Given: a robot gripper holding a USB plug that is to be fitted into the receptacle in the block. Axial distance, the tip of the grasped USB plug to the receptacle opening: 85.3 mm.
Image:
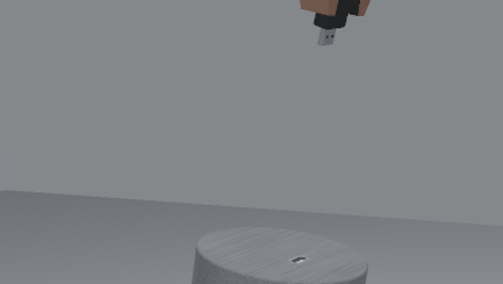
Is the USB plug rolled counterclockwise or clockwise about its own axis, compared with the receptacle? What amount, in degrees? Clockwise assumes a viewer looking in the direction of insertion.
Can't tell exactly from this view: probably between 8° clockwise and 20° counterclockwise. A closer look or another angle would help.
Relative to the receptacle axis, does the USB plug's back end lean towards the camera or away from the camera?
Towards
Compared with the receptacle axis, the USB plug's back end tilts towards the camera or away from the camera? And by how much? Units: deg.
Towards, 8°
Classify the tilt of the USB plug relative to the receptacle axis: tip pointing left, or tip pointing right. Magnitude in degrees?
Left, 4°
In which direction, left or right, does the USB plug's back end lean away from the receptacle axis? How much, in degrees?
Right, 4°
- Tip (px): [325, 44]
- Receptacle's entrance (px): [298, 259]
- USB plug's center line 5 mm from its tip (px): [328, 31]
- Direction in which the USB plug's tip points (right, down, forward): [-0.26, 0.90, 0.36]
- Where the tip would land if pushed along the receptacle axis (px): [293, 261]
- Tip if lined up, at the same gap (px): [330, 43]
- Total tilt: 9°
